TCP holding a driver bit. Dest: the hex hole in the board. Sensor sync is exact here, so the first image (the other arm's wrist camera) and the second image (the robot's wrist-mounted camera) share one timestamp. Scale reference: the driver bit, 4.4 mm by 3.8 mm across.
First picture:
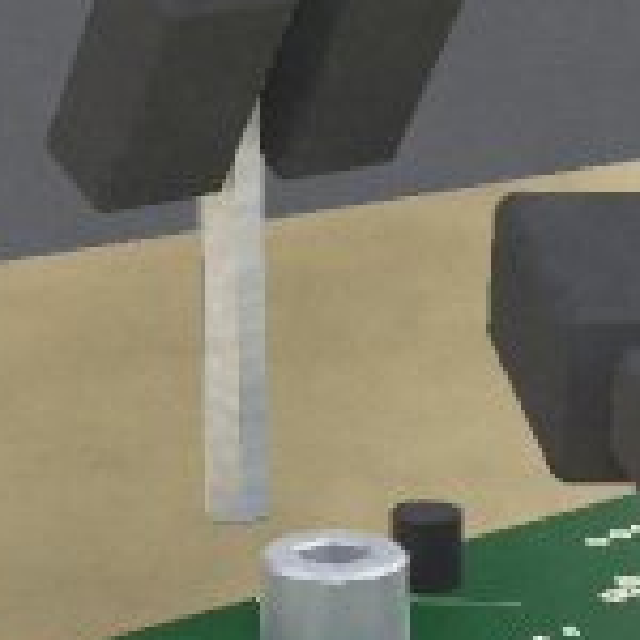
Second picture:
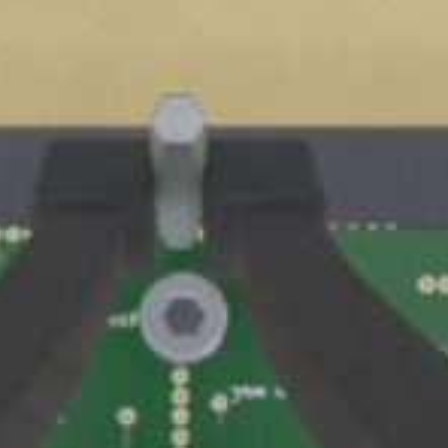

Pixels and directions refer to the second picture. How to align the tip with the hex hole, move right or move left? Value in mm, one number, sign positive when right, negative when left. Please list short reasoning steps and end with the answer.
Tip at (179, 230), hex hole at (183, 315)
Gap along the axis ≈ 0.2 mm
Pushed straight in, it lands at (179, 230)
Its miss has a component of 4.5 px left
Scale that way ≈ 9.26 px/mm
Offset = 4.5 / 9.26 = 0.5 mm
Answer: 0.5
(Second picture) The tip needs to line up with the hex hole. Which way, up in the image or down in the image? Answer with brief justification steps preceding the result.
Tip at (179, 230), hex hole at (183, 315)
Gap along the axis ≈ 0.2 mm
Pushed straight in, it lands at (179, 230)
Its miss has a component of 84.3 px up in the image
Scale that way ≈ 9.19 px/mm
Offset = 84.3 / 9.19 = 9.2 mm
Answer: down
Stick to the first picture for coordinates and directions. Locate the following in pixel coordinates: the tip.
(236, 515)
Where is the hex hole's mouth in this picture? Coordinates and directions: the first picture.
(333, 551)
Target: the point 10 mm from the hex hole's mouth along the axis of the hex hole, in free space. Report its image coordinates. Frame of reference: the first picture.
(331, 398)
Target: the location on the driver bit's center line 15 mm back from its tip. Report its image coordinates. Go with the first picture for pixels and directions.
(231, 293)
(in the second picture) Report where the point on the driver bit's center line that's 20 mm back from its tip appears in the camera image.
(178, 192)
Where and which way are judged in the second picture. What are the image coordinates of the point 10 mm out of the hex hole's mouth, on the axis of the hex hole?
(184, 302)
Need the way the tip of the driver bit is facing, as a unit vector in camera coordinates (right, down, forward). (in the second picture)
[0.00, 0.24, 0.97]
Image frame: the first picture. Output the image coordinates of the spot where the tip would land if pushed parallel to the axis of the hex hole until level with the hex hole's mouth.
(236, 518)
